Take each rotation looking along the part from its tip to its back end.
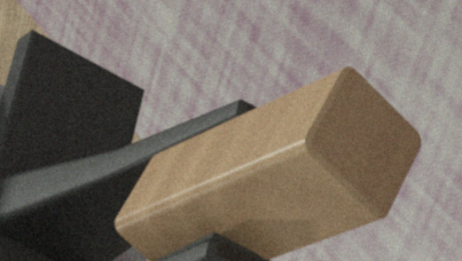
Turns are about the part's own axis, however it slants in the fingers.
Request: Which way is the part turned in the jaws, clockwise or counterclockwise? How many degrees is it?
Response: Clockwise, 15.6 deg
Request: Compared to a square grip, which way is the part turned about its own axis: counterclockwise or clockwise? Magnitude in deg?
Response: Clockwise, 15.6 deg
